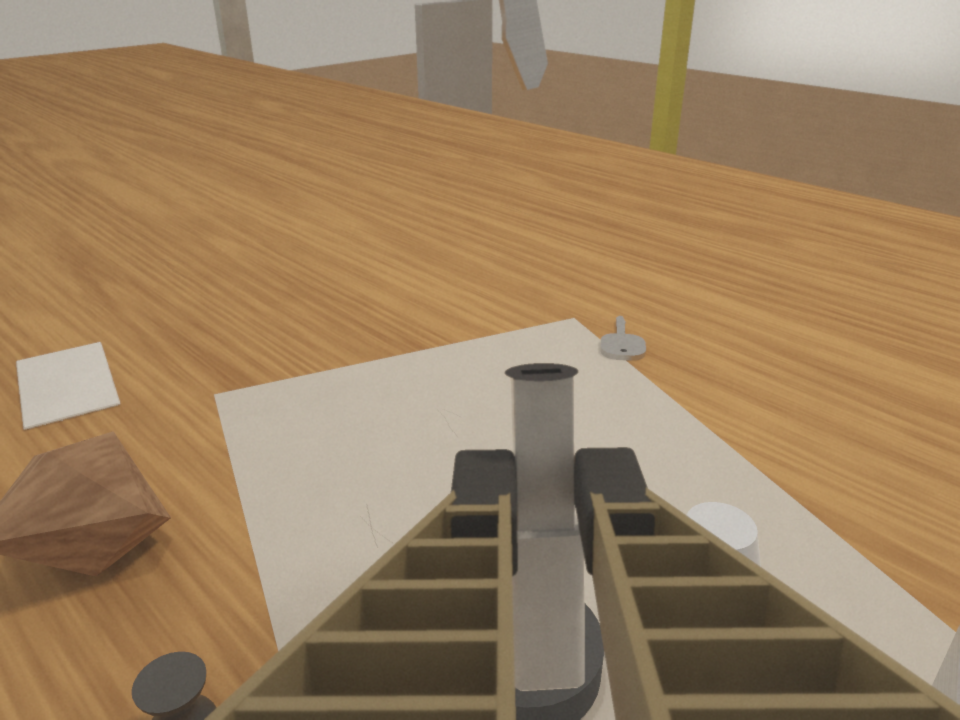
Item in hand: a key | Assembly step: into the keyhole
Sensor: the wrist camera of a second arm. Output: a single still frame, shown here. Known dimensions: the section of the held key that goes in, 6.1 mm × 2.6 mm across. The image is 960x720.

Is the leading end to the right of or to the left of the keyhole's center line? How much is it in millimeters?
Left, 0.9 mm
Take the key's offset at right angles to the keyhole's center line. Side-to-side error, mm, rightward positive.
-0.9 mm
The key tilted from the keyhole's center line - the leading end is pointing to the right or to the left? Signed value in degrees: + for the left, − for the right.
-10
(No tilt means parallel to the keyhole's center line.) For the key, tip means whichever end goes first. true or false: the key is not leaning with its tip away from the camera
false
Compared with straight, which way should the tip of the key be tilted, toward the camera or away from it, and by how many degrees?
Toward the camera, 9°
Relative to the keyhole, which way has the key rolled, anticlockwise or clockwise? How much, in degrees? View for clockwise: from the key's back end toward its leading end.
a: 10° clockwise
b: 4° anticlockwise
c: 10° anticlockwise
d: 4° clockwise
c
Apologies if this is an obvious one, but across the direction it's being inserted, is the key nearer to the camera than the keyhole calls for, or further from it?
further
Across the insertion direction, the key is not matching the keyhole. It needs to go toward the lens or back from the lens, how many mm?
Toward the lens, 2.7 mm.
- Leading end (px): (530, 88)
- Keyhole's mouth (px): (541, 371)
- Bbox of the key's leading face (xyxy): [522, 87, 538, 90]
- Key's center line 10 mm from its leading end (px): (517, 18)
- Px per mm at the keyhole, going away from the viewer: 1.5
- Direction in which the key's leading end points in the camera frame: [0.22, 0.91, 0.36]
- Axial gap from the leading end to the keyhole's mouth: 44.1 mm
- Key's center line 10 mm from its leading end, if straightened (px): (529, 18)
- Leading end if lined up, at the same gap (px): (536, 86)
